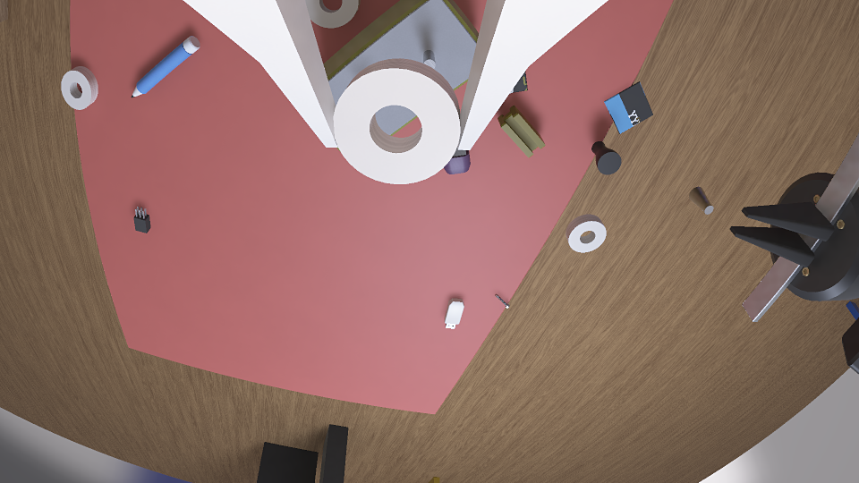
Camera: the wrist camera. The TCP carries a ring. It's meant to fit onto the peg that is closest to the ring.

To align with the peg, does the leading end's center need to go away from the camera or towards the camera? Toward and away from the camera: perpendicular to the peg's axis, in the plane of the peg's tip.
away
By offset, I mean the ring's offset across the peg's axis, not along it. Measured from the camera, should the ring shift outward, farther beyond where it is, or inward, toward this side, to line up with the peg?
Outward
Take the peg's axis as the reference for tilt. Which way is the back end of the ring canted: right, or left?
It's canted left.
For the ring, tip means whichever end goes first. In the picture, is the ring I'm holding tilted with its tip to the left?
No
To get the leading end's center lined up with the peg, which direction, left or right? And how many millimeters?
right, 12.7 mm
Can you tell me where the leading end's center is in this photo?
[399, 115]
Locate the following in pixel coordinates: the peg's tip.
[429, 65]
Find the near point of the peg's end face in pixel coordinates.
[429, 59]
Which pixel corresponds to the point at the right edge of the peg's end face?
[435, 65]
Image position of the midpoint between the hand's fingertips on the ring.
[398, 136]
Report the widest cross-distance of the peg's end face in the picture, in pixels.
12 px
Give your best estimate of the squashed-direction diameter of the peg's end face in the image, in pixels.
11 px
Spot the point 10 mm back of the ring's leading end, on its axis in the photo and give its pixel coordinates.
[396, 126]
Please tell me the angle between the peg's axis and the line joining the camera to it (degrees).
16.3°
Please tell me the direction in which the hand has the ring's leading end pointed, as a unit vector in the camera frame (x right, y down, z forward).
[0.05, -0.63, 0.78]
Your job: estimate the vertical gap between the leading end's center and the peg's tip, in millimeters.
89.9 mm
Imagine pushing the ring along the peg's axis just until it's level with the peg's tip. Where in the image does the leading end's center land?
[406, 53]
